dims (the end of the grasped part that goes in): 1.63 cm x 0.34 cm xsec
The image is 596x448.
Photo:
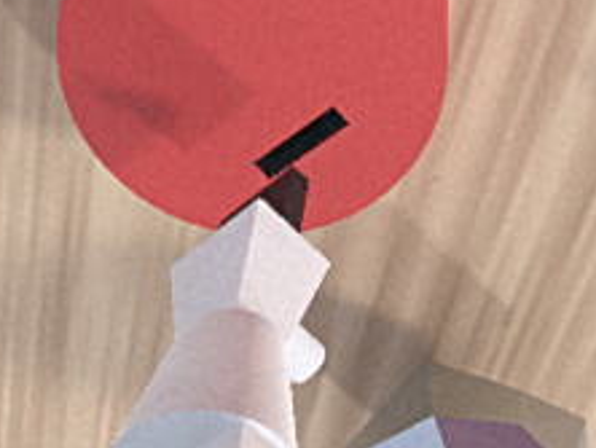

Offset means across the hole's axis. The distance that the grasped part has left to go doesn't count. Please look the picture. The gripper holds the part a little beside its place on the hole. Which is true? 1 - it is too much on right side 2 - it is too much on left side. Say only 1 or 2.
2

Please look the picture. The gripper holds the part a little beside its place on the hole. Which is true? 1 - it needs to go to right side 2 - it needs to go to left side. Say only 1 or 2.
1

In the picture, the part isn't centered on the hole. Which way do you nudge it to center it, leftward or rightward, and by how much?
Rightward, 3.5 mm

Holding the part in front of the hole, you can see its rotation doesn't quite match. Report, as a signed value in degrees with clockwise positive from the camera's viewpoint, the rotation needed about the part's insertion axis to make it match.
+3 degrees

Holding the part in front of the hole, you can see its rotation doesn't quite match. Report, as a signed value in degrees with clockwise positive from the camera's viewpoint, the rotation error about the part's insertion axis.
-3 degrees

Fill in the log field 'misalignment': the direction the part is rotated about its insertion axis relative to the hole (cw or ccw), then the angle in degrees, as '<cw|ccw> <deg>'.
ccw 3

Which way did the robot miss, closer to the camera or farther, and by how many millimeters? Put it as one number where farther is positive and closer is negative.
+4.5 mm

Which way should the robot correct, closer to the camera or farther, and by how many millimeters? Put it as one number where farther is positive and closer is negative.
-4.5 mm
